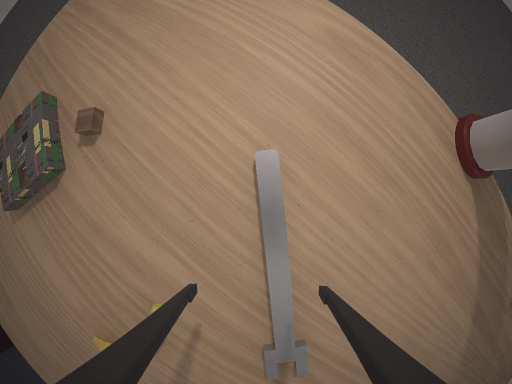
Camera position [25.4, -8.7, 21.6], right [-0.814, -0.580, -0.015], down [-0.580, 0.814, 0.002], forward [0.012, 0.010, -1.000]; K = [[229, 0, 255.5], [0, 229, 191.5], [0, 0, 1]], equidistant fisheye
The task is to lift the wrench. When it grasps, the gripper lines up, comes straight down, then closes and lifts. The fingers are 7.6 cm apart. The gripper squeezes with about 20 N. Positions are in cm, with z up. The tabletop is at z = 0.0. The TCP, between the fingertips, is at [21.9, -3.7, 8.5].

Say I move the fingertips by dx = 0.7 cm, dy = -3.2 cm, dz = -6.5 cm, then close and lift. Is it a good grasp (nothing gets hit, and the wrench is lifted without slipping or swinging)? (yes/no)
no

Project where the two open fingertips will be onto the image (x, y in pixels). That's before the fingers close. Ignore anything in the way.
[230, 226] and [316, 226]

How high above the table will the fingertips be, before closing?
1.9 cm
